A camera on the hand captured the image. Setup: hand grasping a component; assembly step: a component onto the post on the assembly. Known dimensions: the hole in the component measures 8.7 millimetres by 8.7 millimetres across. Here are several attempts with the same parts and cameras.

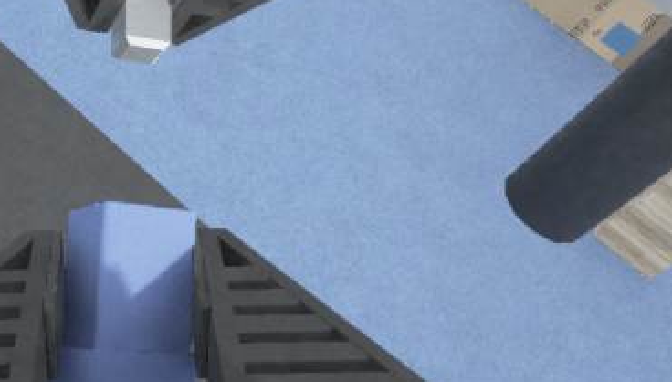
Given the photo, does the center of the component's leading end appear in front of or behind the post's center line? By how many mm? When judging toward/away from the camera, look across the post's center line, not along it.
In front, 3 mm
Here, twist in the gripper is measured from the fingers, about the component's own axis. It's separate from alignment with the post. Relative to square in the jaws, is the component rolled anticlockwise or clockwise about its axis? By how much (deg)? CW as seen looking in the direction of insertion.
Clockwise, 25 deg
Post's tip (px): x=140, y=54
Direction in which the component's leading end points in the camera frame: [0.05, -0.98, 0.21]
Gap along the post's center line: 30 mm

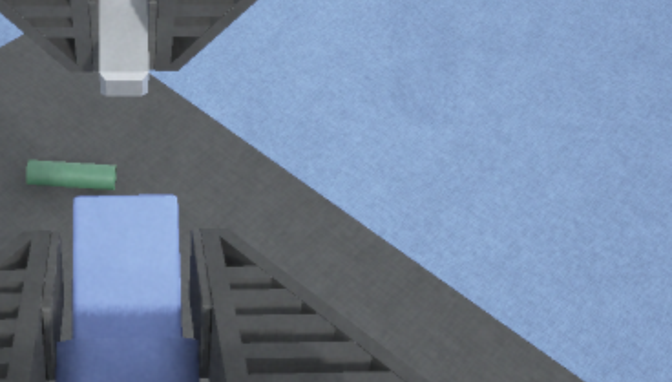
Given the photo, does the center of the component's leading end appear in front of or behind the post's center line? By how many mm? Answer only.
0 mm
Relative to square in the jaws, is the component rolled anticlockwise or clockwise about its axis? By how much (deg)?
0 deg
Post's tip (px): x=124, y=88
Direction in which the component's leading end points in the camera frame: [-0.02, -0.94, 0.35]
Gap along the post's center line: 22 mm

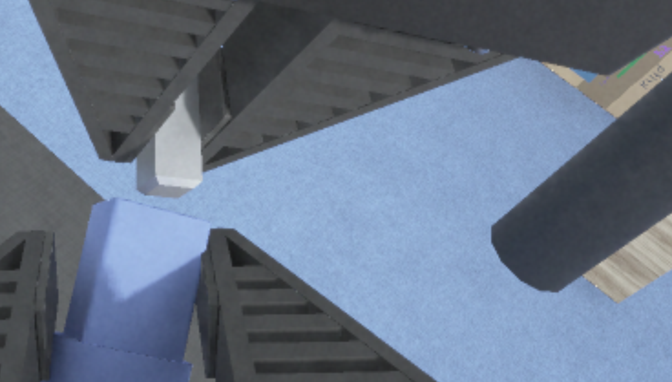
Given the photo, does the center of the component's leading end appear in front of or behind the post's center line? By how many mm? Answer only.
In front, 3 mm
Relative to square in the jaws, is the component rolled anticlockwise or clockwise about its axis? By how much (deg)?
Clockwise, 15 deg
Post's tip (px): x=169, y=191
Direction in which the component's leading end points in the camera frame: [0.21, -0.96, 0.20]
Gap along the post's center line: 4 mm

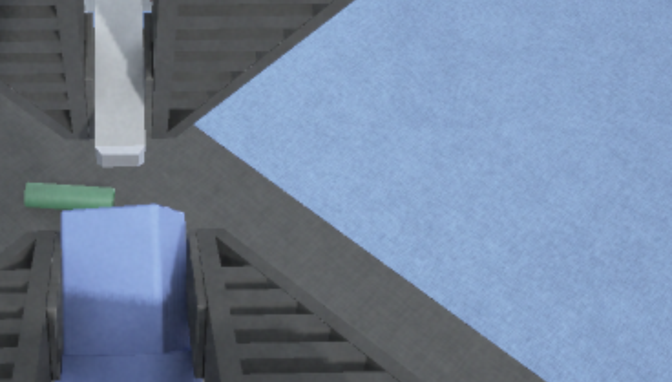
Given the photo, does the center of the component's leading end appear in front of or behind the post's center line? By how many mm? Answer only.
In front, 5 mm
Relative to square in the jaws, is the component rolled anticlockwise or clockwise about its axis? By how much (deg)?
Anticlockwise, 20 deg
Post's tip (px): x=120, y=160
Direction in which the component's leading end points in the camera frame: [-0.03, -0.98, 0.17]
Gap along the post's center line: 11 mm

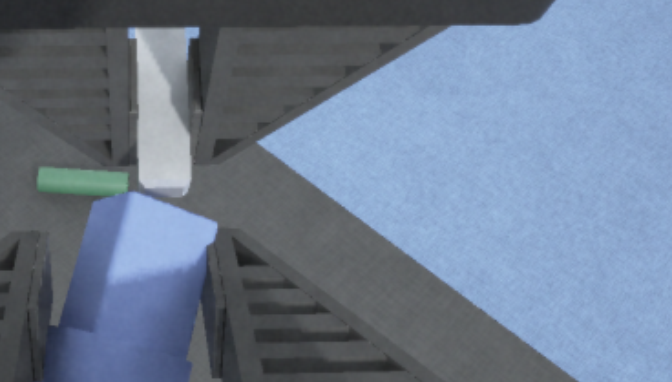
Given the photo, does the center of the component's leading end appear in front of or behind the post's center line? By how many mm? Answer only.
0 mm
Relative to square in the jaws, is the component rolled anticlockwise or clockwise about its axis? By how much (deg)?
Clockwise, 26 deg
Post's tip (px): x=164, y=192
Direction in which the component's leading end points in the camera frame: [0.25, -0.93, 0.28]
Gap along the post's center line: 3 mm

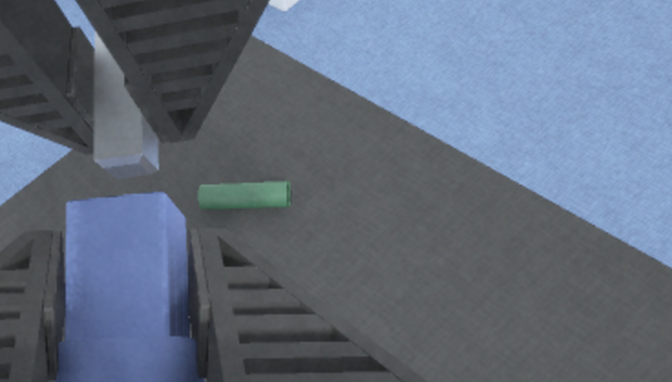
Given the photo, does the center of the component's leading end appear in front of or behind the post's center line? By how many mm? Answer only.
0 mm
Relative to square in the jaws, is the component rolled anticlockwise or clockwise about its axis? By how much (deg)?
Anticlockwise, 16 deg
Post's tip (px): x=127, y=171
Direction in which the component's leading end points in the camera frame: [-0.02, -0.94, 0.35]
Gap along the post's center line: 7 mm
